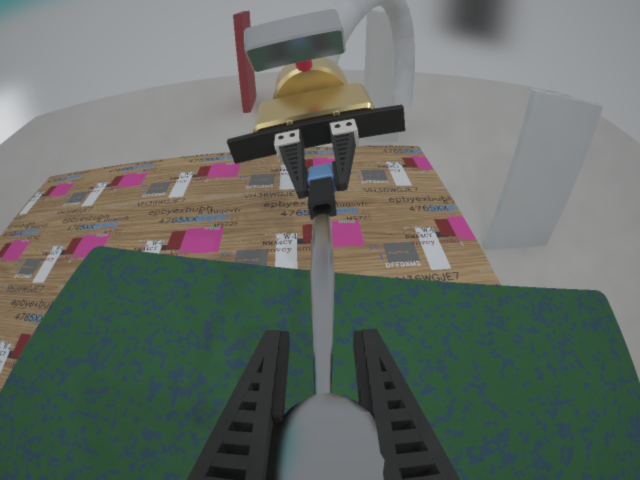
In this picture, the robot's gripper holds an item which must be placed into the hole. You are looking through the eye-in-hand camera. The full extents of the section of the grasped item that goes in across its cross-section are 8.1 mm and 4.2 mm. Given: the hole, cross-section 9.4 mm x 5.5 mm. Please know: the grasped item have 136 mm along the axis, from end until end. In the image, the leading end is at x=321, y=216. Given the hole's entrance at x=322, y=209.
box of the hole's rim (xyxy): [312, 203, 331, 215]
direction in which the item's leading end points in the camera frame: [0.00, -0.46, 0.89]
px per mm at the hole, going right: 2.1
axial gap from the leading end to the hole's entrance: 9.2 mm

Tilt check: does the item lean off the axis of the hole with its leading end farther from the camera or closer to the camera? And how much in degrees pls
0.0 degrees

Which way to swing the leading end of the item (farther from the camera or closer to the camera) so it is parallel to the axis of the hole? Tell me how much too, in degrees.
0.0 degrees

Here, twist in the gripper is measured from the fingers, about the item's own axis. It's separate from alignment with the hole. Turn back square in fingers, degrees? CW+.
+10.8°
